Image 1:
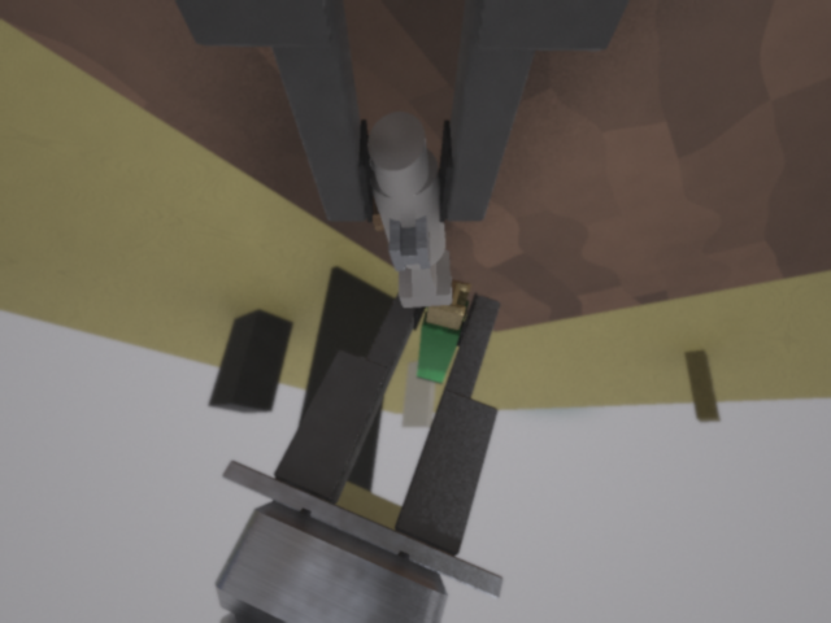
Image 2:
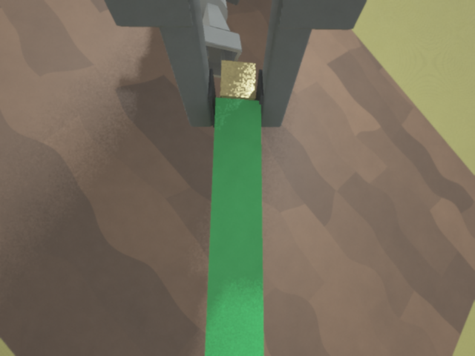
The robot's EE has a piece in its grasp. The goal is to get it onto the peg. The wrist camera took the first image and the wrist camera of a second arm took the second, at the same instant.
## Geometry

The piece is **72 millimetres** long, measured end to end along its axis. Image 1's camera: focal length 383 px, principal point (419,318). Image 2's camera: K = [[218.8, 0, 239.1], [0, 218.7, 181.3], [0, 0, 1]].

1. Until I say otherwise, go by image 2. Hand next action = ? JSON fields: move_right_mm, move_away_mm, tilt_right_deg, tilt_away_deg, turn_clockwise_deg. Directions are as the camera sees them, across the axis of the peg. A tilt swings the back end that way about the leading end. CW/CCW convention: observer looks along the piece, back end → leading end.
{"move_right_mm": 10.4, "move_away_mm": 0.7, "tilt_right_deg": 9, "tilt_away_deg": 0, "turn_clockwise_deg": 16}
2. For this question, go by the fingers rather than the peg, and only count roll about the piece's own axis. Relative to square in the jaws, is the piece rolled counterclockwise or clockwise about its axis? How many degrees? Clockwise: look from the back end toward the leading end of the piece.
0 deg
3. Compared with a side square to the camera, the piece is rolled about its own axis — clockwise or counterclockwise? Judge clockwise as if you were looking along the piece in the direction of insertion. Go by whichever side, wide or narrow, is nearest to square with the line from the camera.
counterclockwise
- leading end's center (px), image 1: (426,284)
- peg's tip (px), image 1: (450,293)
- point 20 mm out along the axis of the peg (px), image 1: (456,270)
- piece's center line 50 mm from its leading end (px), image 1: (409,202)
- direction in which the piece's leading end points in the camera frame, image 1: [0.12, 0.40, 0.91]
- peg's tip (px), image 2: (236,70)
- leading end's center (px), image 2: (215,62)
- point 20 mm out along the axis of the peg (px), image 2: (237,36)
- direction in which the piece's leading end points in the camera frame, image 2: [0.14, 0.97, -0.22]
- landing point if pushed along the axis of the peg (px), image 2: (215,67)
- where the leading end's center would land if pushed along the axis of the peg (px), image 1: (426,287)
